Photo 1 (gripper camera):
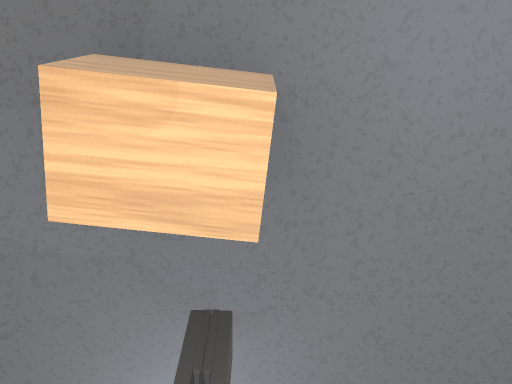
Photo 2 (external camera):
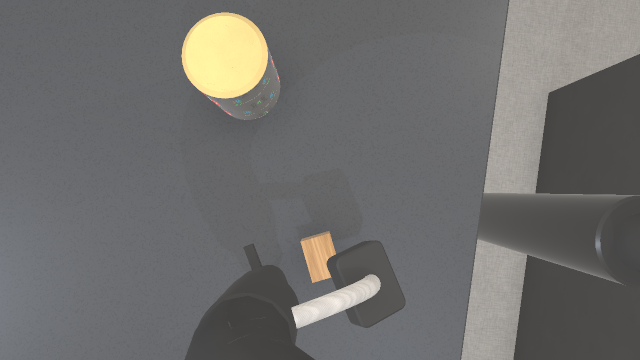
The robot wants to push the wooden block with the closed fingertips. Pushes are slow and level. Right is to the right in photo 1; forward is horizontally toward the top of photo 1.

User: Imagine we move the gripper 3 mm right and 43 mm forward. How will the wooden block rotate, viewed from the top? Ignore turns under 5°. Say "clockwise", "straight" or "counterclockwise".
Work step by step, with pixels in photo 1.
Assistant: The push goes from (212, 332) to (218, 177).
In photo 1, it goes mostly up.
The center of mass is at (169, 141). Projected to the push's height, it's at (173, 137).
The push's line passes right of the center of mass.
Pushing up, right of the center of mass, turns it counterclockwise.
Answer: counterclockwise

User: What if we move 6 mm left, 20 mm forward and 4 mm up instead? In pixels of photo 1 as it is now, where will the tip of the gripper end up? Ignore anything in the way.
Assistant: (183, 274)
